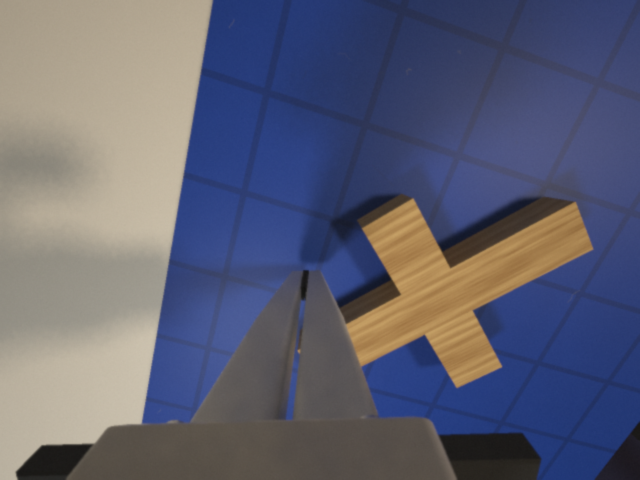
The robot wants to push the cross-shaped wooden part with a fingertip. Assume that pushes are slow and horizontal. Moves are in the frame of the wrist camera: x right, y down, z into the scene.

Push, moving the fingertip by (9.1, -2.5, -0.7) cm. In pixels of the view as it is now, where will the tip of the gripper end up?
(480, 230)

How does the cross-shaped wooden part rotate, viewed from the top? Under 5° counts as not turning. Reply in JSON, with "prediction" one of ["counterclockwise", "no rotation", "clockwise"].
{"prediction": "clockwise"}

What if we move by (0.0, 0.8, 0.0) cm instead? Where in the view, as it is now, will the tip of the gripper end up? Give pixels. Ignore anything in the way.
(306, 290)

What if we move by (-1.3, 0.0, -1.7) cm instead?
(278, 280)
